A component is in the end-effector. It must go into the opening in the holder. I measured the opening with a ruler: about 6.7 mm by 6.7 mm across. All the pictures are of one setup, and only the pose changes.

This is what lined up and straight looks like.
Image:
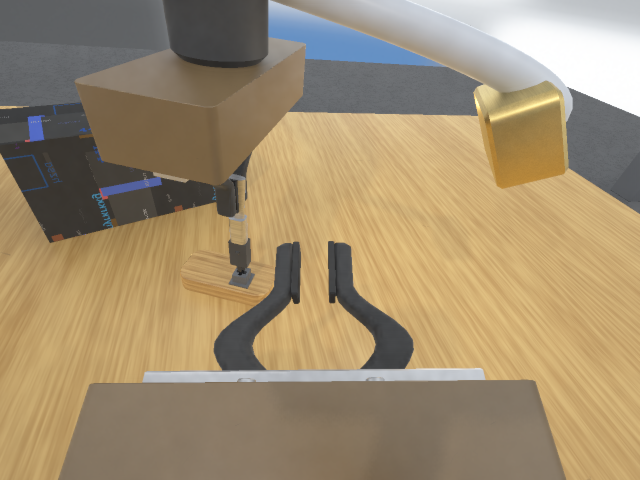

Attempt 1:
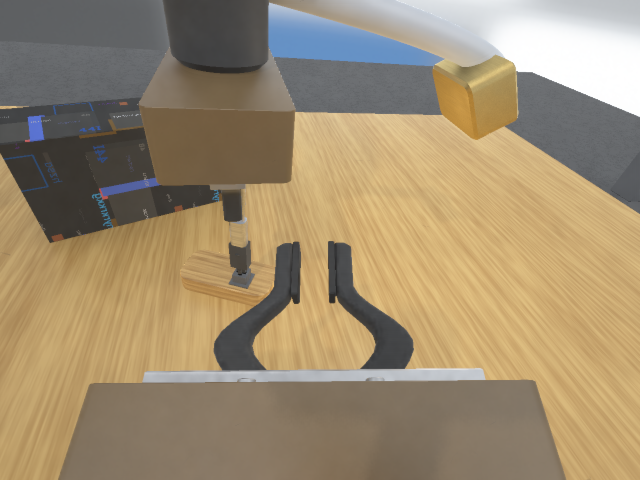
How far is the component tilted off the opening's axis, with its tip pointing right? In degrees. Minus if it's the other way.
0
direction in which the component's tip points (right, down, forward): [-0.10, 0.76, 0.64]
